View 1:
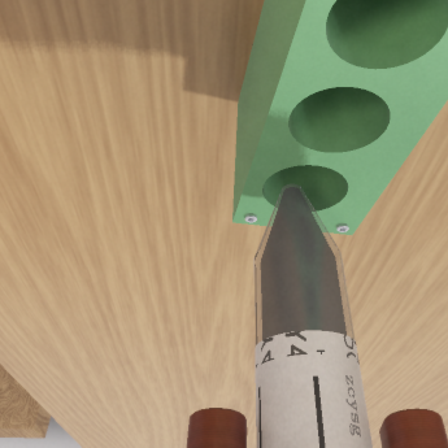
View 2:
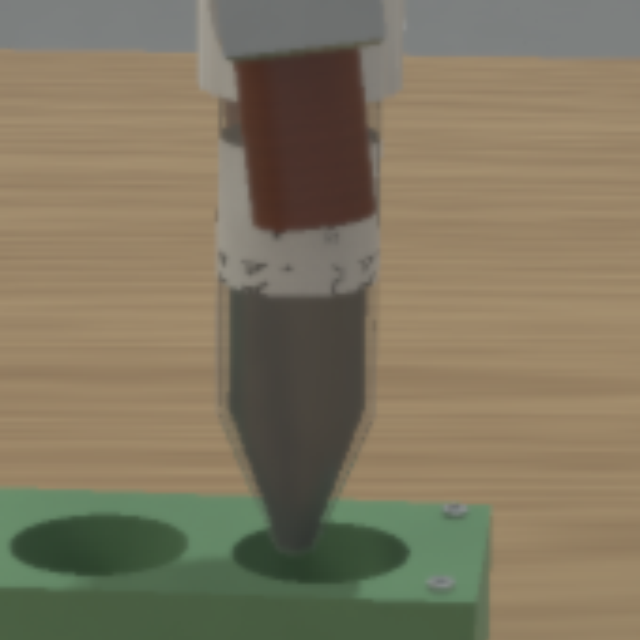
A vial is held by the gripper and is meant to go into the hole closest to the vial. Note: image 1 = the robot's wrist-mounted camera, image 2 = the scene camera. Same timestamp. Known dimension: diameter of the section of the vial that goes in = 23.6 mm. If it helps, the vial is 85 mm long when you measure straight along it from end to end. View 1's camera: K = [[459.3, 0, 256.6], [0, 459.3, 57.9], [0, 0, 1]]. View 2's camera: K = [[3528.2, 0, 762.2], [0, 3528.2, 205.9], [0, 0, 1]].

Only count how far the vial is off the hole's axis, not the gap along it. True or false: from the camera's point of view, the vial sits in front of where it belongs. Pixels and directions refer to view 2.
True

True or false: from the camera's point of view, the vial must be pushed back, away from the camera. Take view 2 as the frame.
True

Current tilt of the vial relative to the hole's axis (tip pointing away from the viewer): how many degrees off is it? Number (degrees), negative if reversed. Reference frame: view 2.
-1

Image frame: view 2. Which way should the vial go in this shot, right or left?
It should go right.

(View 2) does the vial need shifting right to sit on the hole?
yes
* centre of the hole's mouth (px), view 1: (305, 190)
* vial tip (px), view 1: (291, 189)
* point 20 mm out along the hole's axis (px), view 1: (310, 253)
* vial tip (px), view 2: (295, 548)
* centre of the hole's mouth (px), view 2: (321, 552)
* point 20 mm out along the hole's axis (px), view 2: (322, 426)
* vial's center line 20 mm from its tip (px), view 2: (296, 420)
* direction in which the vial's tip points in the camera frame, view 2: [-0.04, 0.97, 0.23]
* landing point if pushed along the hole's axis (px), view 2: (295, 563)
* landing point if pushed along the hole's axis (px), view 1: (291, 182)
